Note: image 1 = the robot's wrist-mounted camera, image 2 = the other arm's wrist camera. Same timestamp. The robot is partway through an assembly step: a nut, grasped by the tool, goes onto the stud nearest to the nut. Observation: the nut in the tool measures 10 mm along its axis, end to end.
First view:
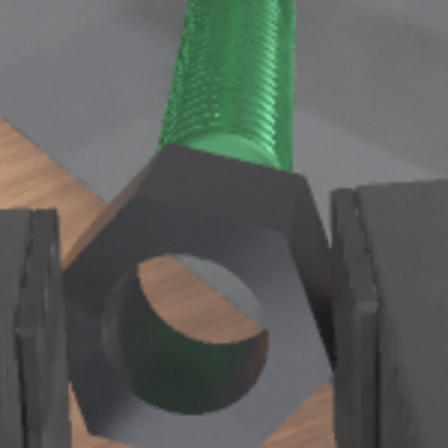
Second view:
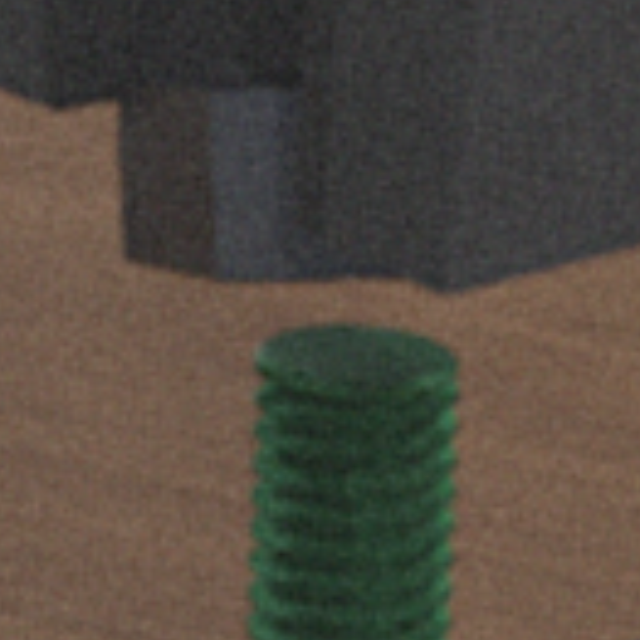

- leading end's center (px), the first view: (214, 269)
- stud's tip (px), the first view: (219, 200)
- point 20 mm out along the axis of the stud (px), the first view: (203, 337)
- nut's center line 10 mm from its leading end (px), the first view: (184, 334)
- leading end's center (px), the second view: (321, 259)
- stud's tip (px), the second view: (357, 352)
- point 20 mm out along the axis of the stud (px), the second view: (369, 4)
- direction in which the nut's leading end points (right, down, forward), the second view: [0.03, 1.00, -0.02]
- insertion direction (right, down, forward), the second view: [-0.02, 0.99, 0.14]
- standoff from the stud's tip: 6 mm
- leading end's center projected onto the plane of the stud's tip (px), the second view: (317, 360)
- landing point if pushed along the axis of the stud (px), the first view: (218, 232)
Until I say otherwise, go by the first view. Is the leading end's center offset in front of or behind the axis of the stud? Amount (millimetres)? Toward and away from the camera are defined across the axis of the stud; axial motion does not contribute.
3 mm behind
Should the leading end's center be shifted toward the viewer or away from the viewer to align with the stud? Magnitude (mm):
3 mm toward
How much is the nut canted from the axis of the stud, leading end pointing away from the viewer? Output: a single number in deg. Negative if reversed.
2
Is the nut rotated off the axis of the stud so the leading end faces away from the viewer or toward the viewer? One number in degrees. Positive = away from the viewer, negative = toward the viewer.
2
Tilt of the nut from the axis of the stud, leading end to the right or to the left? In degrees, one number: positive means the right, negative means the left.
9
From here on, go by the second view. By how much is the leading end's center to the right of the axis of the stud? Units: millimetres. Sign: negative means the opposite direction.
-2
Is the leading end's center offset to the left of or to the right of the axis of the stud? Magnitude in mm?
2 mm left
